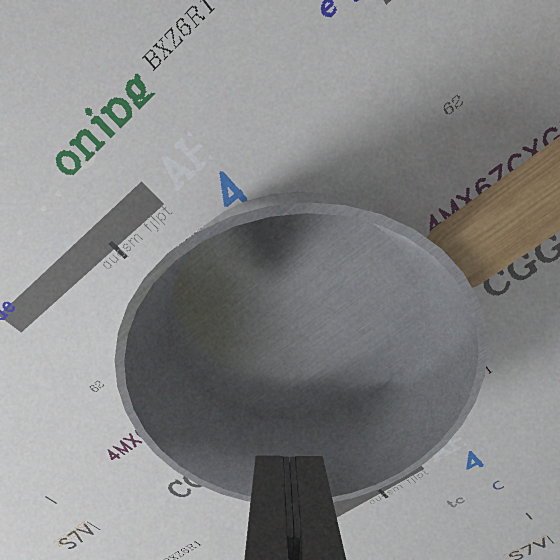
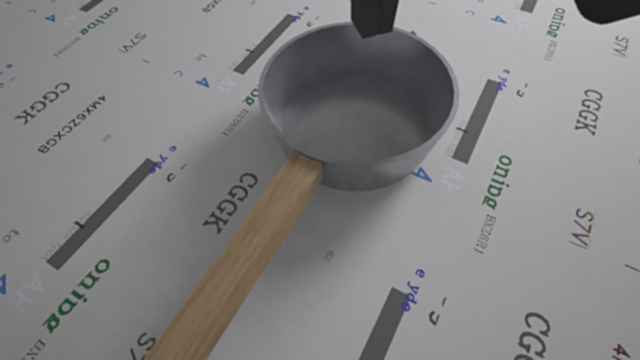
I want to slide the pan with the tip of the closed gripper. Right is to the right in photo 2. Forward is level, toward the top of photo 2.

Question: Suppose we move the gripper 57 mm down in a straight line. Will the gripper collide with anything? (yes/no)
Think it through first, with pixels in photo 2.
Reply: Path of the gripper's tip: (371, 25) to (364, 93)
Height above the table: 89 mm to 32 mm
Nothing is in the way.
Answer: no
